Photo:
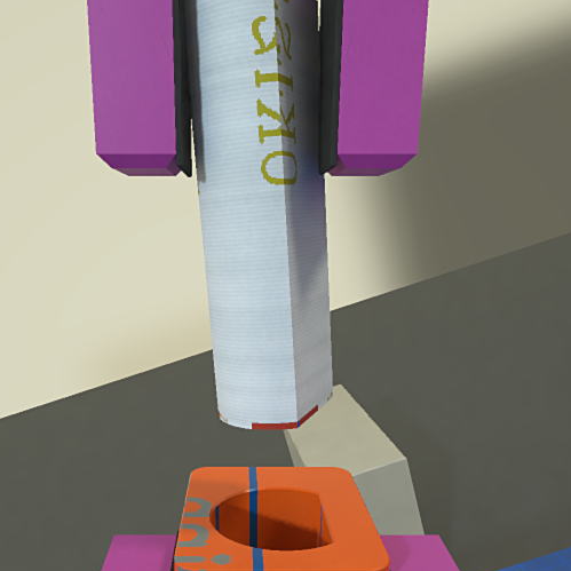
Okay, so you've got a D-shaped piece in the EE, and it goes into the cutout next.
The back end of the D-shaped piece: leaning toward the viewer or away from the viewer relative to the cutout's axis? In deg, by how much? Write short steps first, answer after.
If it were straight, the D-shaped piece would be seen about 74° from end-on
It's seen about 74° from end-on
Its back end leans 74 - 74 = 0°
Answer: 0°

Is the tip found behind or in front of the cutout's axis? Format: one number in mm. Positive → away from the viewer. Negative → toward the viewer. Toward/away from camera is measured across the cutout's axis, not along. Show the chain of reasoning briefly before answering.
Tip at (282, 409), cutout at (281, 515)
Gap along the axis ≈ 21.4 mm
Pushed straight in, it lands at (280, 510)
Its miss has a component of 4.7 px away from the viewer
Scale that way ≈ 2.15 px/mm
Offset = 4.7 / 2.15 = 2.2 mm
Answer: 2.2

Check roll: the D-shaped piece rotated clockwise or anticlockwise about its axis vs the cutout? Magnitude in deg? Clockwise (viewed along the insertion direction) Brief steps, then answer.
Across its tip, its midline runs from (237, 407) to (330, 412)
Matched to the cutout, that would run from (232, 413) to (332, 405)
So it's rolled about 26° clockwise
Answer: Clockwise, 26°

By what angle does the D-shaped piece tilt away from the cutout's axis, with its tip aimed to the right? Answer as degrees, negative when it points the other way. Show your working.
Tip at (282, 409)
50 mm back along its center line: (264, 130)
If it were straight, that would be at (287, 129)
The difference has a component of 23.2 px to the left
At about 5.84 px/mm, that's 23.2 / 5.84 = 4.0 mm
Its back end leans asin(4.0 / 50) = 5° that way, so its tip points to the right
Answer: 5
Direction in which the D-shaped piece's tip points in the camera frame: [0.08, 0.96, 0.28]
